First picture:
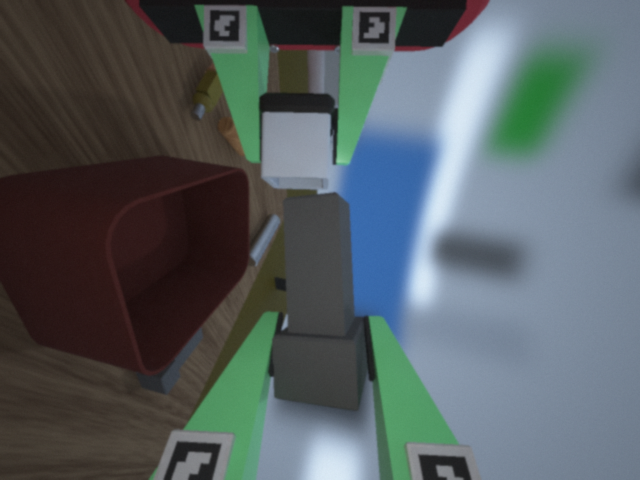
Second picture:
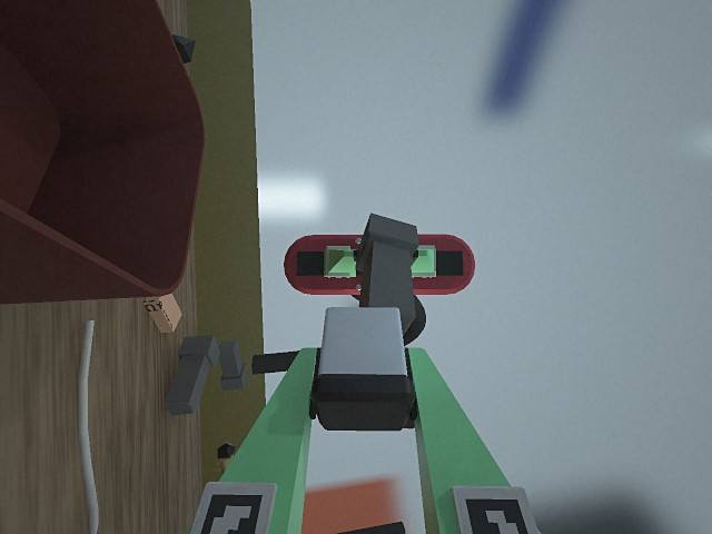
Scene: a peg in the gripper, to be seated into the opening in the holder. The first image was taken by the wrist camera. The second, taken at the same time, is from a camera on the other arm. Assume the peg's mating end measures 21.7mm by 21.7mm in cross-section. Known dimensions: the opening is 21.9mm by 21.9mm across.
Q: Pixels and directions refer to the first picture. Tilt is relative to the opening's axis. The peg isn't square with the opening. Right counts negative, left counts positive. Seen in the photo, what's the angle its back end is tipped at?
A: -4°
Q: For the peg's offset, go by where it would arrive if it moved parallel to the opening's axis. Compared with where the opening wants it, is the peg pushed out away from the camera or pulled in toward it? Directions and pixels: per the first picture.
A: Pulled in
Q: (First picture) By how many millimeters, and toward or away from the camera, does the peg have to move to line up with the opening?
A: 12.4 mm away from the camera.
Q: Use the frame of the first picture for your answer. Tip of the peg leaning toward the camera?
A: No
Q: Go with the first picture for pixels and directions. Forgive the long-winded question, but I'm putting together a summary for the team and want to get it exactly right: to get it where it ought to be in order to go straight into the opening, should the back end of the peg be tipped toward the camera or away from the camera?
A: Away
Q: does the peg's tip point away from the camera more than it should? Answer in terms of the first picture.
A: yes
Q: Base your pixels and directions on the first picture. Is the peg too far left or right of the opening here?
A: right
